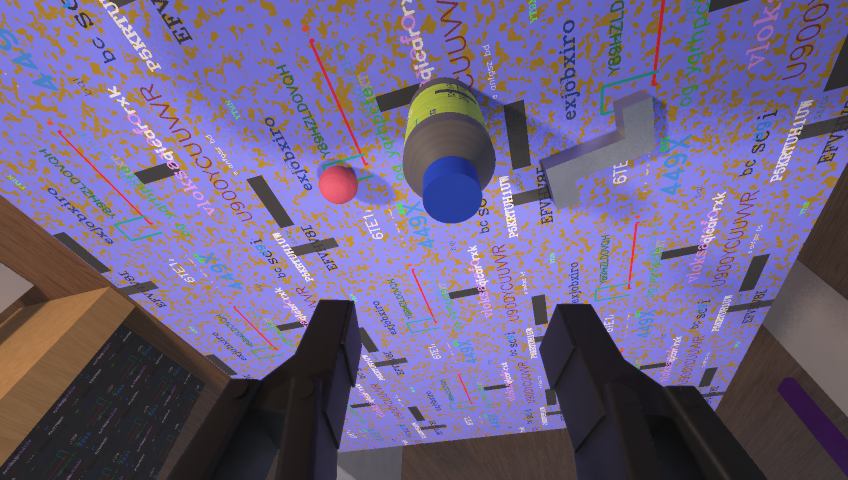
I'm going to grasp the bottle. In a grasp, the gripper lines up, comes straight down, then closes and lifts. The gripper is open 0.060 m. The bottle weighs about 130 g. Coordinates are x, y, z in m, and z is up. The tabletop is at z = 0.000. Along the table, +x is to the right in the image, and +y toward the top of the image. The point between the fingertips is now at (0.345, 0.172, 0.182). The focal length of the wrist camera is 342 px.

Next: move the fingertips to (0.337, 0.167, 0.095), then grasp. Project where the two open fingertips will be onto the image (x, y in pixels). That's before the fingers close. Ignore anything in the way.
(370, 193) and (484, 195)

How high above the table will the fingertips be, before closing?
0.095 m

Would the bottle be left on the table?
No.
